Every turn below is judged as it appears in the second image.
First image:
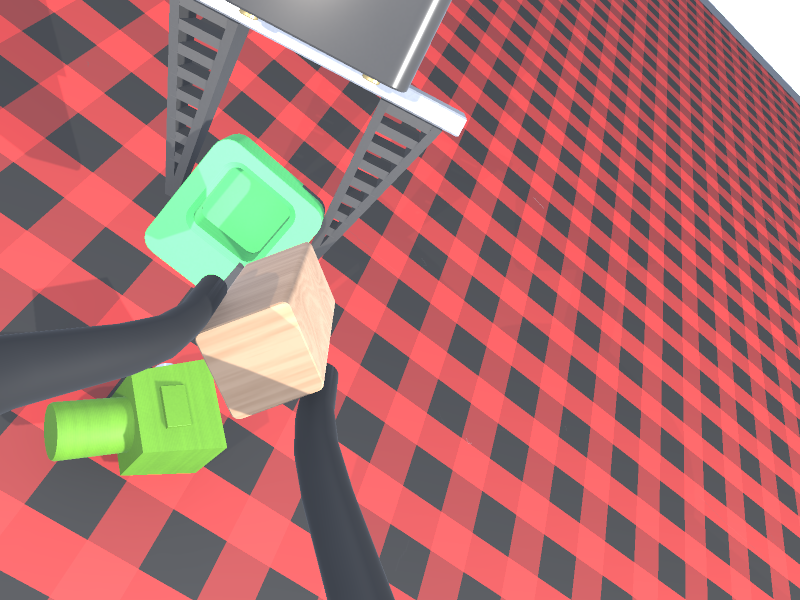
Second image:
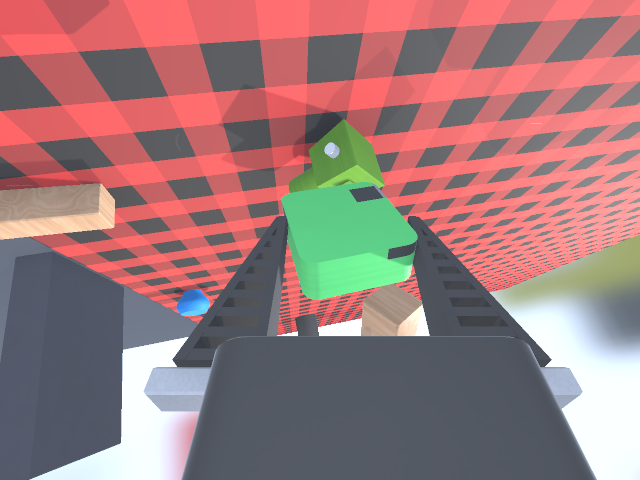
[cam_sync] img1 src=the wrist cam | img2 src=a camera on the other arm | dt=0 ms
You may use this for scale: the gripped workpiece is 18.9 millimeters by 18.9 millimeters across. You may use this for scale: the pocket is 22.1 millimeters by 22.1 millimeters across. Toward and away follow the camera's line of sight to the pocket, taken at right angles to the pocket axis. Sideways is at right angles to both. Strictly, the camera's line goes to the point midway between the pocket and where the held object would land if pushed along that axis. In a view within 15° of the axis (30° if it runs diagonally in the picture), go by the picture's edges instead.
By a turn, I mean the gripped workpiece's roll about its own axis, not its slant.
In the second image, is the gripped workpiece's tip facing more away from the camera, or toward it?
Toward

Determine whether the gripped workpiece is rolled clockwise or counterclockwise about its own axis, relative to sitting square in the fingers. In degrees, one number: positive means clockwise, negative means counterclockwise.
-28
